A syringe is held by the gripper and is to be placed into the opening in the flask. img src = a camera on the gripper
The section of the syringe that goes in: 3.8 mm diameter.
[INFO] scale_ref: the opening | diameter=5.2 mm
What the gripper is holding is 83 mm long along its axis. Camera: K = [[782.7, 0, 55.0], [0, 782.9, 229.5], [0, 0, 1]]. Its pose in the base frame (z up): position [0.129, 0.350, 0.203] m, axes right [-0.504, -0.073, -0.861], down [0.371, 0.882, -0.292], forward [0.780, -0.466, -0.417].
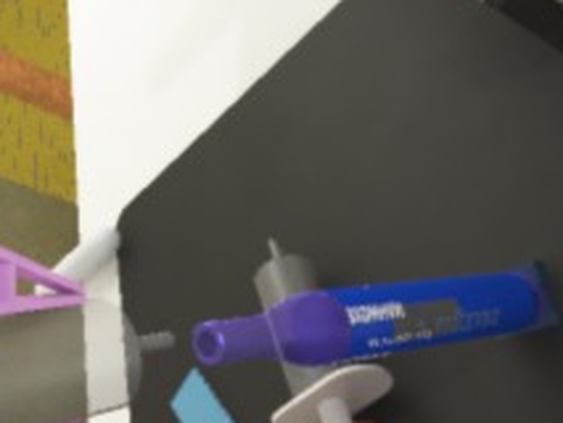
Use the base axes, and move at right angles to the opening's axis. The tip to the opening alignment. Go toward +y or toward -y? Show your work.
Move toward the bottom of the picture ≈ 1.7 mm, along [0.17, 0.93, -0.33]
Move away from the viewer ≈ -6.7 mm, along [0.99, -0.16, 0.06]
y: 1.7 × 0.93 + -6.7 × -0.16 = 2.7 mm
Final answer: +y
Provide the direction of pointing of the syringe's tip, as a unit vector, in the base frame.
[-0.02, -0.39, -0.92]
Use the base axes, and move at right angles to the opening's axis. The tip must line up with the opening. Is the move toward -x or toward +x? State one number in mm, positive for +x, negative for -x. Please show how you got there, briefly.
Move toward the bottom of the picture ≈ 1.7 mm, along [0.17, 0.93, -0.33]
Move away from the viewer ≈ -6.7 mm, along [0.99, -0.16, 0.06]
x: 1.7 × 0.17 + -6.7 × 0.99 = -6.3 mm
Final answer: -6.3
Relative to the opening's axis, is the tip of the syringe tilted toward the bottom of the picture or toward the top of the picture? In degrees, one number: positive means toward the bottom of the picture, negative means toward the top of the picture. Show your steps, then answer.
Tip at (169, 339)
30 mm back along its center line: (39, 367)
If it were straight, that would be at (39, 356)
The difference has a component of 10.9 px toward the bottom of the picture
At about 5.83 px/mm, that's 10.9 / 5.83 = 1.9 mm
Its back end leans asin(1.9 / 30) = 4° that way, so its tip points toward the top of the picture
Final answer: -4
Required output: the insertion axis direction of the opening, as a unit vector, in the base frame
[0.00, -0.34, -0.94]
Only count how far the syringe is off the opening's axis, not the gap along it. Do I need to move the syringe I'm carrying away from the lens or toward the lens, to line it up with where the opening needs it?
I need to move it toward the lens.
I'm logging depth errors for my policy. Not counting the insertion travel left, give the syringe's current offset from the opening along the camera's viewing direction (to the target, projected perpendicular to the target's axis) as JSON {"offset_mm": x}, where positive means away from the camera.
{"offset_mm": 6.7}
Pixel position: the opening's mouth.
(206, 344)
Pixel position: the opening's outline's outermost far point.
(197, 345)
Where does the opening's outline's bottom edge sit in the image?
(208, 357)
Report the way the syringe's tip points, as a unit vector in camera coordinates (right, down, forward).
[0.83, -0.08, 0.55]
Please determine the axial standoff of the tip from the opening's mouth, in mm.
3.2 mm
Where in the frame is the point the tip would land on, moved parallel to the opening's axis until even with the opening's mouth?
(181, 338)
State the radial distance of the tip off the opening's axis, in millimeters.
7.0 mm
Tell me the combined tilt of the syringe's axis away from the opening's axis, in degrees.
4°
